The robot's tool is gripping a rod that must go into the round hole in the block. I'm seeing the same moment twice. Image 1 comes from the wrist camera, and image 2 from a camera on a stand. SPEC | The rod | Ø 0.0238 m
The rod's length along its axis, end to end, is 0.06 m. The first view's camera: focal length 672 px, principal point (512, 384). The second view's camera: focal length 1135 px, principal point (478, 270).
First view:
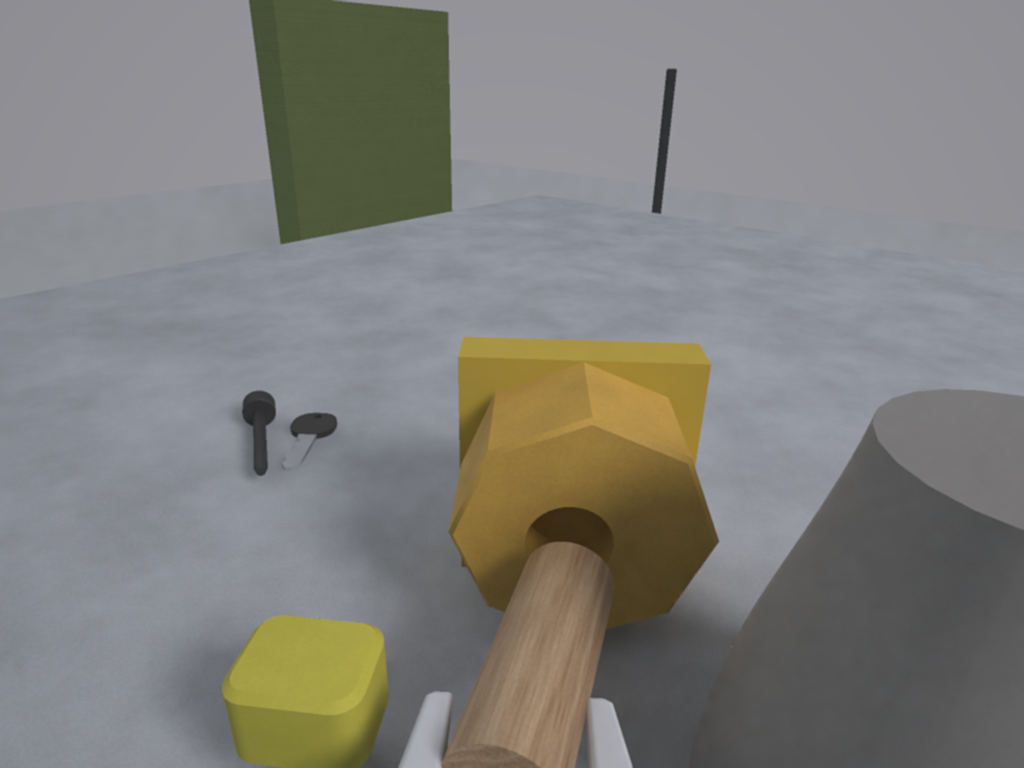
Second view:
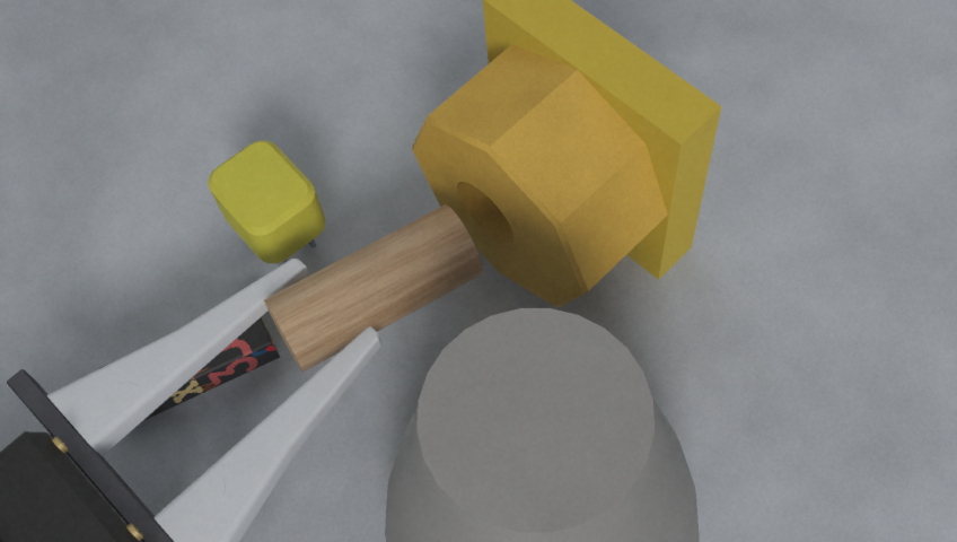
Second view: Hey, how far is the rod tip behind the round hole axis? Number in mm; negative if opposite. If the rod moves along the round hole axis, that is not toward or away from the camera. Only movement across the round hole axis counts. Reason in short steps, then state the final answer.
The second view: tip at (462, 240), round hole at (485, 213)
The first view: tip at (568, 580), round hole at (569, 543)
Let g be the gap along the axis, d the offset away from the second view's camera, and s the offset downward in the second view
s ≈ 1.5 mm
In the second view it looks 10.4 mm out along the axis: 0.95 g + 0.32 d = 10.4
In the first view it looks -0.7 mm across the axis (right is positive): -0.51 d + 0.86 s = -0.7
Solving: g = 9.6 mm, d = 3.9 mm
Final answer: 3.9
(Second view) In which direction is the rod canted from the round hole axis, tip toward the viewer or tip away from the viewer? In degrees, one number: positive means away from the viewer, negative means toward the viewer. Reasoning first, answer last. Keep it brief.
If it were straight, the rod would be seen about 73° from end-on
It's seen about 78° from end-on
Its tail end leans 78 - 73 = 5° away from the viewer, so its tip points toward the viewer
Final answer: -5
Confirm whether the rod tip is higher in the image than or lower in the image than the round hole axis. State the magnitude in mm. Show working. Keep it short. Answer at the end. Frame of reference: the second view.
Tip at (462, 240), round hole at (485, 213)
Gap along the axis ≈ 9.6 mm
Pushed straight in, it lands at (485, 219)
Its miss has a component of 5.0 px toward the bottom of the picture
Scale that way ≈ 3.32 px/mm
Offset = 5.0 / 3.32 = 1.5 mm
Final answer: lower, 1.5 mm
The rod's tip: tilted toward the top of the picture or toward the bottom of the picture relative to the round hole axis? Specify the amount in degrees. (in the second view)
down, 14 deg
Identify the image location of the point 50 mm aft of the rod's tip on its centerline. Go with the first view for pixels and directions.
(516, 743)
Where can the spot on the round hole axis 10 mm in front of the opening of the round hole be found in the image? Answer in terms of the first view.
(570, 568)
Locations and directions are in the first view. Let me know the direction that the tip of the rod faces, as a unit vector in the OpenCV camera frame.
[0.28, -0.38, 0.88]
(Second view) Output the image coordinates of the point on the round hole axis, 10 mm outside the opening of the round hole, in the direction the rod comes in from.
(461, 234)
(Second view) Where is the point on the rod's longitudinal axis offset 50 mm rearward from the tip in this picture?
(315, 319)
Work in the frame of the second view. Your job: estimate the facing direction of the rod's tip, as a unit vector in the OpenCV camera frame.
[0.86, -0.47, 0.21]
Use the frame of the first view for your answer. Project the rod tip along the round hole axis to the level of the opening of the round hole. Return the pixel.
(567, 555)
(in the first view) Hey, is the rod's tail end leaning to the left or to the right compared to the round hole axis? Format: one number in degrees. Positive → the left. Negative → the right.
14
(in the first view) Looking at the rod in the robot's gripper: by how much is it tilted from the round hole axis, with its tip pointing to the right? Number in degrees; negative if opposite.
14
